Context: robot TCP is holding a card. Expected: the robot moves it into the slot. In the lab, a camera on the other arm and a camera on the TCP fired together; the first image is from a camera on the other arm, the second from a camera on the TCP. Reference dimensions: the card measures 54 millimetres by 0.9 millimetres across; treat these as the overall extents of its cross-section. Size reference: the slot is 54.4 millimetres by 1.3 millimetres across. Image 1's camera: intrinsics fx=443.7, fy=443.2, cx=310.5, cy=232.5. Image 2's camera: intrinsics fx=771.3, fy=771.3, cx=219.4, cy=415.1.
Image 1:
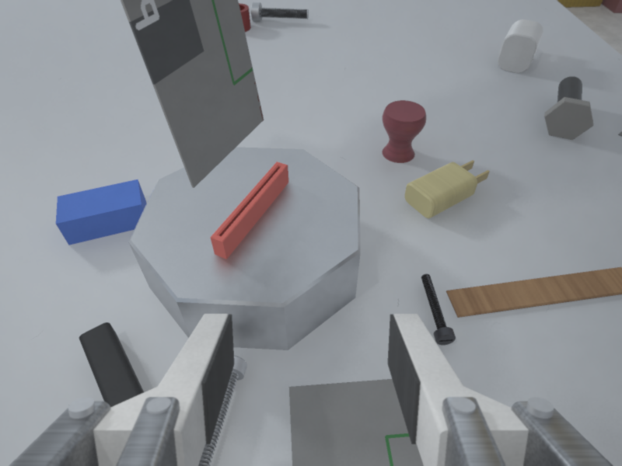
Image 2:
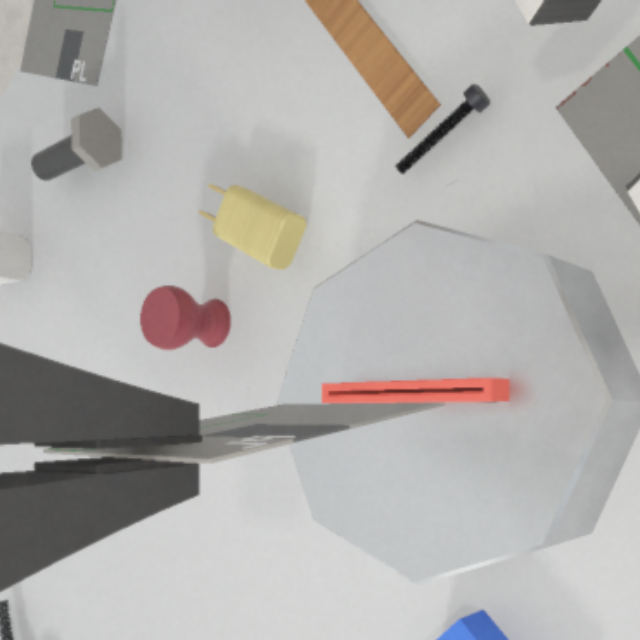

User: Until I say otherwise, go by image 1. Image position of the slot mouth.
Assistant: (252, 197)

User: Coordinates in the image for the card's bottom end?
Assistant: (231, 151)

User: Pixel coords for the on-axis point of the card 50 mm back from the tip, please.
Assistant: (196, 30)

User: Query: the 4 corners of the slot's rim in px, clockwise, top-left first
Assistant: (277, 166), (279, 167), (222, 234), (219, 233)

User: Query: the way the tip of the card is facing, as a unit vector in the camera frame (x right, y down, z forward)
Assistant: [0.12, 0.73, 0.68]

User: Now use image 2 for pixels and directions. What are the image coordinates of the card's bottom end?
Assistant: (357, 404)

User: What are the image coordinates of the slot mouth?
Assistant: (398, 391)

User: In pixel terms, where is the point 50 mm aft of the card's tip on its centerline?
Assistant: (236, 430)

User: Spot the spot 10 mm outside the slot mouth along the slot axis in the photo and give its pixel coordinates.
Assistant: (381, 390)

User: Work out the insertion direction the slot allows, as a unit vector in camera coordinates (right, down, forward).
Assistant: [0.70, 0.00, 0.72]

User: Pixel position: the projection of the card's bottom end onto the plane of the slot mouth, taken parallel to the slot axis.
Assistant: (410, 405)

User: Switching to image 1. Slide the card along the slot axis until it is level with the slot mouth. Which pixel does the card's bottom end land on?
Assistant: (239, 200)

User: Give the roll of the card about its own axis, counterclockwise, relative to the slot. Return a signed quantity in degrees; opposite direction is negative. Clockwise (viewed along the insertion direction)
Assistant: 0

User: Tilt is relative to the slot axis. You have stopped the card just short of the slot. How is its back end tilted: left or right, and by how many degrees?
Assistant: Left, 6°

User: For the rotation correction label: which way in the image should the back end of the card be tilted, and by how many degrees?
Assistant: Right, 6°

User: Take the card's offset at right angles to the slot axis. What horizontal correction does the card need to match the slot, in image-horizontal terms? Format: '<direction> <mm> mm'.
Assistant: right 6.0 mm

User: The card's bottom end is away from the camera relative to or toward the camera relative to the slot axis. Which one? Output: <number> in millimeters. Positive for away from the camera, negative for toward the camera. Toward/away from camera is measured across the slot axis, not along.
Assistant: -0.4

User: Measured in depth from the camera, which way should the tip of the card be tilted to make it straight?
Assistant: Away from the camera

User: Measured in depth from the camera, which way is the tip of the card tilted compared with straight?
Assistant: Toward the camera

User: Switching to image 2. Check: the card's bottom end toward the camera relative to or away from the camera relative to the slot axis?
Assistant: Toward
